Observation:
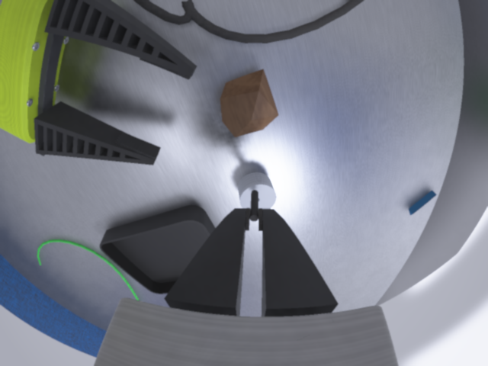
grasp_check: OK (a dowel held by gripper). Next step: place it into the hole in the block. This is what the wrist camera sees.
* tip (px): (254, 192)
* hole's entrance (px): (256, 200)
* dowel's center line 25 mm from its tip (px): (254, 213)
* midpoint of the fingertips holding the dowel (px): (254, 211)
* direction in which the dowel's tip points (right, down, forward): [0.06, -0.50, 0.86]
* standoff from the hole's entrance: 3.7 mm
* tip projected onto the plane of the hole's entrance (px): (254, 190)
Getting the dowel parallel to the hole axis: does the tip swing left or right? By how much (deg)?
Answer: left, 9°
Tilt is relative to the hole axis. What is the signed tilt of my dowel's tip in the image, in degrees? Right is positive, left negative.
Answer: 9°
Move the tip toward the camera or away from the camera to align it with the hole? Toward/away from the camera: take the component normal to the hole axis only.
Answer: away
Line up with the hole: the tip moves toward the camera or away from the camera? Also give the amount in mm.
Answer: away, 10.6 mm
